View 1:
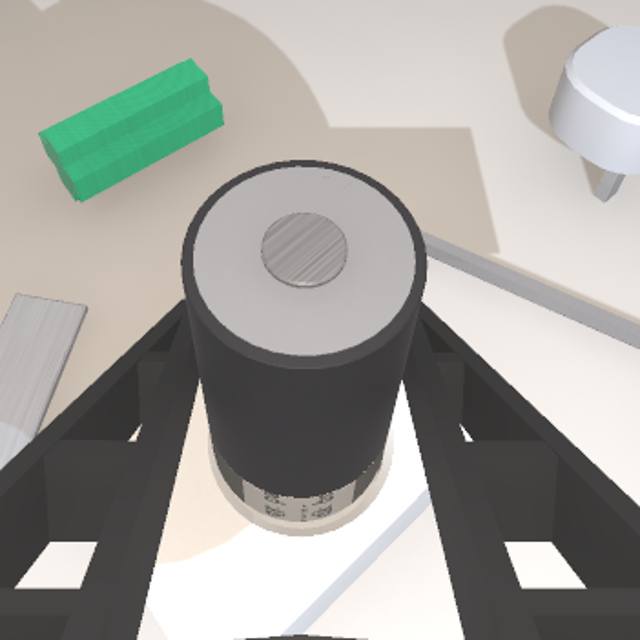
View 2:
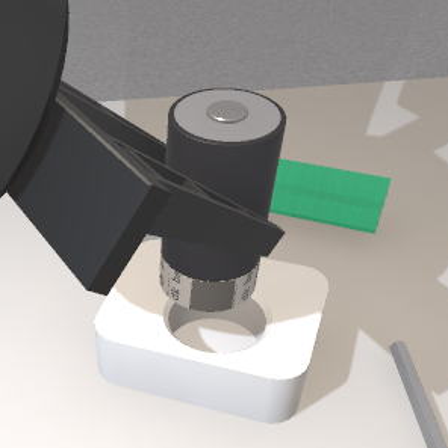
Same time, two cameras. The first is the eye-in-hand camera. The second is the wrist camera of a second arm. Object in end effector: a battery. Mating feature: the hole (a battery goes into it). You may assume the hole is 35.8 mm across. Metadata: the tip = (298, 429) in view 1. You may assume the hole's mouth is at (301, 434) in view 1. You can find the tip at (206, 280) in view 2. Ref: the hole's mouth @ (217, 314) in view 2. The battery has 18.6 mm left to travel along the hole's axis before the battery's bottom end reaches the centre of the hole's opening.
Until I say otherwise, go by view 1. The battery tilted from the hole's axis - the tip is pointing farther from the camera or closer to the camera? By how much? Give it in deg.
1 degree closer
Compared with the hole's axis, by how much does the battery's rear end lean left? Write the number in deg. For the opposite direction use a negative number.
-1
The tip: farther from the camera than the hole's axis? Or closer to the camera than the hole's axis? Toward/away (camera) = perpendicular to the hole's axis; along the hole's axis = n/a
Closer
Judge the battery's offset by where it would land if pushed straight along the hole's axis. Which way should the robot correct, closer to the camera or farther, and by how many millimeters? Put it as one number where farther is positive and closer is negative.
+5.6 mm
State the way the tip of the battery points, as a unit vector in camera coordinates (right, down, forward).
[-0.02, 0.68, 0.73]
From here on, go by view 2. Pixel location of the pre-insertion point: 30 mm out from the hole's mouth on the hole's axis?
(223, 249)
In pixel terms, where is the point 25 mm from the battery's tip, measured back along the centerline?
(214, 220)
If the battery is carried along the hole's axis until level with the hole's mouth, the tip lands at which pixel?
(203, 319)
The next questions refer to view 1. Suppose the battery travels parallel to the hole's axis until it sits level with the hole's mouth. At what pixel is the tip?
(299, 461)
